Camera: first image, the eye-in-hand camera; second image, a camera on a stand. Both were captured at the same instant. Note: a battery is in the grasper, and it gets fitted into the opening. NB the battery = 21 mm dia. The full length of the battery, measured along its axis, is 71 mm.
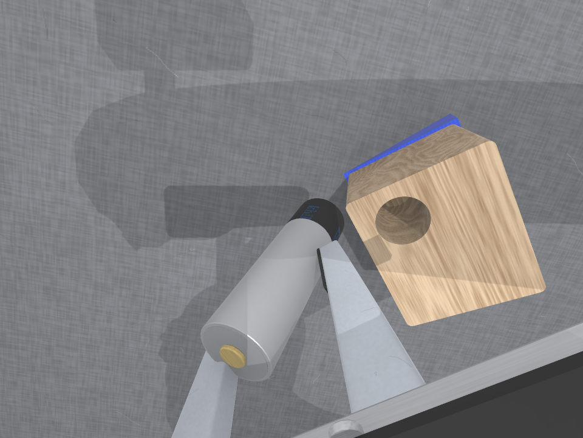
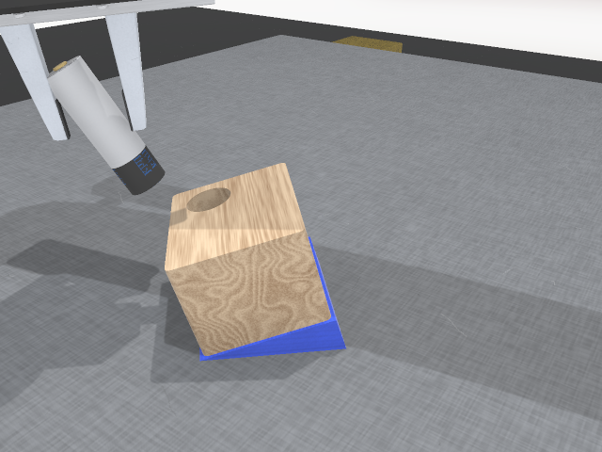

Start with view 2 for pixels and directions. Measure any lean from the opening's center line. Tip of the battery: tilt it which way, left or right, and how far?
13.2° to the left
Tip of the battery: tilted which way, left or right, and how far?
13.2° to the right
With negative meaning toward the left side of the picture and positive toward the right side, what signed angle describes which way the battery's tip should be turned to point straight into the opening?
-13.2°
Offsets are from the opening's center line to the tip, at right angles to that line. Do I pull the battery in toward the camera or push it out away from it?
Pull it in toward the camera, 25 mm.
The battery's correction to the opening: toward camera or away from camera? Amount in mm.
Toward camera, 25 mm.
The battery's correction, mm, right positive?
25 mm
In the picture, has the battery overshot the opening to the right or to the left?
It has overshot to the left.
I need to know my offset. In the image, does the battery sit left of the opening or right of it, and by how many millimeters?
Left of it, 25 mm
